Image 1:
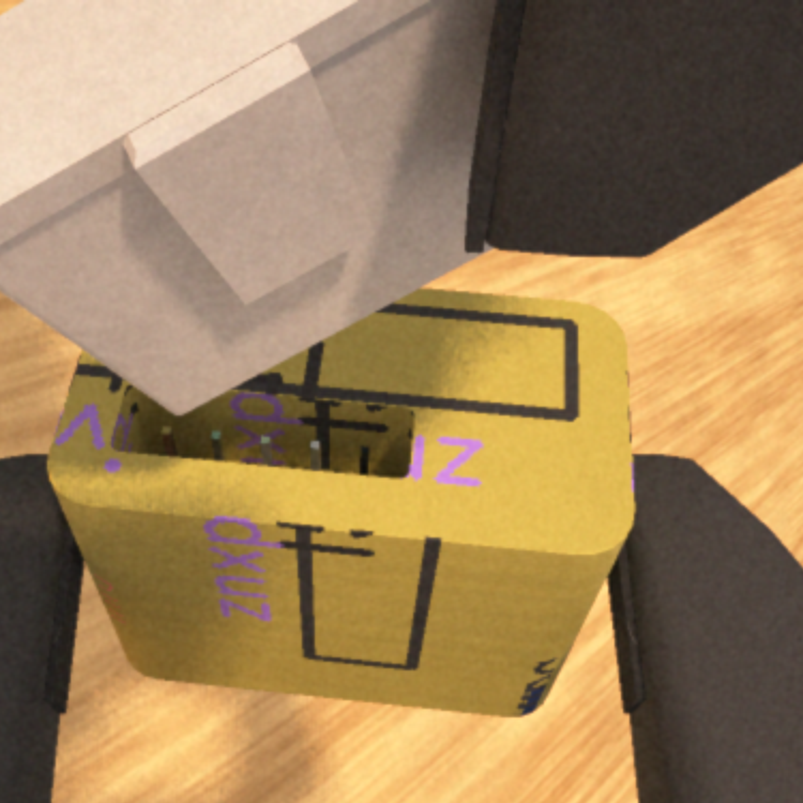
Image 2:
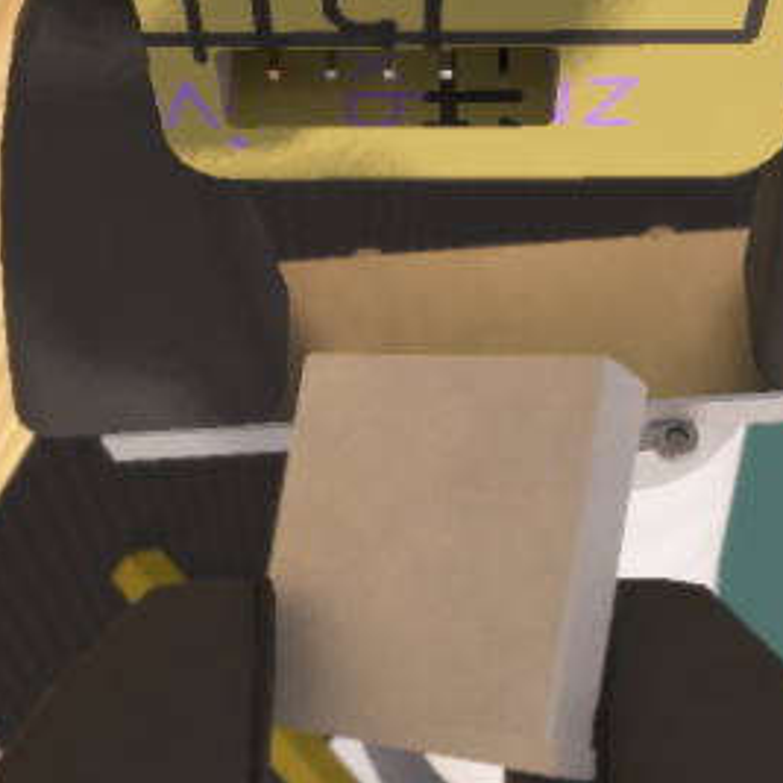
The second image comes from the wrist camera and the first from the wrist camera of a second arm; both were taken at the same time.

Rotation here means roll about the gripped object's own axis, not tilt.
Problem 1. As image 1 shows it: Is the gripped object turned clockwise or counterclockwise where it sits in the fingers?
Counterclockwise
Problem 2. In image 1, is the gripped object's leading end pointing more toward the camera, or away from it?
Away
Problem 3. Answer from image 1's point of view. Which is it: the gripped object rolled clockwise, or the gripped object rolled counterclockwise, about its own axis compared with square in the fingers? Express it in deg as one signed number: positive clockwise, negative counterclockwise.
-32
